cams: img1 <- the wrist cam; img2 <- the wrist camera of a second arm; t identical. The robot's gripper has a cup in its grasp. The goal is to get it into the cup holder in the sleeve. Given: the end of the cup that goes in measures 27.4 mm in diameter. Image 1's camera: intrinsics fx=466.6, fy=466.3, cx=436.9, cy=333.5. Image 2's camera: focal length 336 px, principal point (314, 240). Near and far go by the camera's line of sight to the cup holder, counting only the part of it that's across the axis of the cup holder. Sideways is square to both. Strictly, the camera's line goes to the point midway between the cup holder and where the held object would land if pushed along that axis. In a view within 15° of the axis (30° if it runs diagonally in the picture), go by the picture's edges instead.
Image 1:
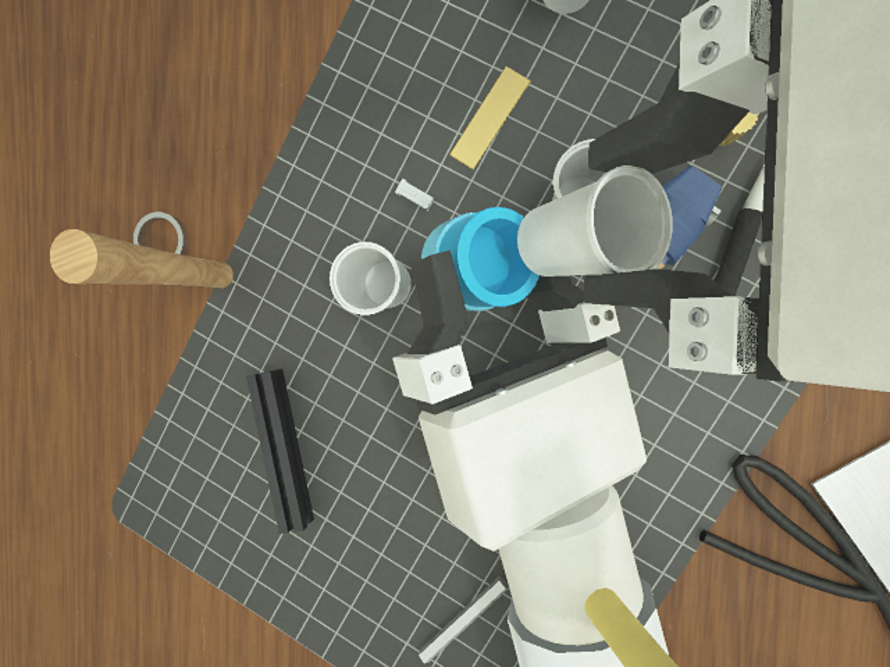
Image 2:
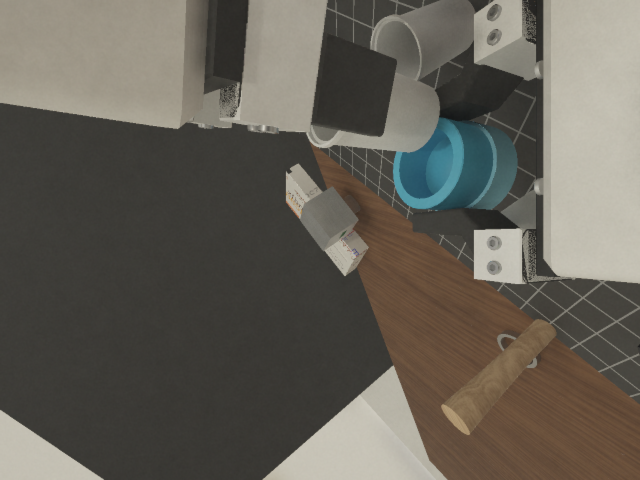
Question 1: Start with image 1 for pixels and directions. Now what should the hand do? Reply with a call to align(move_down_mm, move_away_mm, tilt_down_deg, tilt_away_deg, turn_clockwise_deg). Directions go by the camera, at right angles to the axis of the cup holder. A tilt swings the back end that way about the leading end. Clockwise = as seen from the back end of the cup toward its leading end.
align(2.0, -18.6, 0, 0, 0)
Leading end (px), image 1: (546, 241)
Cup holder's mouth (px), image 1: (502, 256)
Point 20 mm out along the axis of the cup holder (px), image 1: (532, 250)
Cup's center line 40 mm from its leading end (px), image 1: (625, 223)
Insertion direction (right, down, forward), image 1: [-0.41, -0.03, 0.91]
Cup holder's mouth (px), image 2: (423, 163)
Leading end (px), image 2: (413, 119)
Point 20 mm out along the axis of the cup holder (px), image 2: (387, 158)
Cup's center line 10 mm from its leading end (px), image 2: (395, 114)
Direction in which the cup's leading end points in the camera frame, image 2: [0.87, 0.00, 0.49]
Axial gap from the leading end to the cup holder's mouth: 4.6 mm
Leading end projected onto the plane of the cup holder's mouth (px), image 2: (421, 121)
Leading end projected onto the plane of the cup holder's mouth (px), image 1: (539, 243)
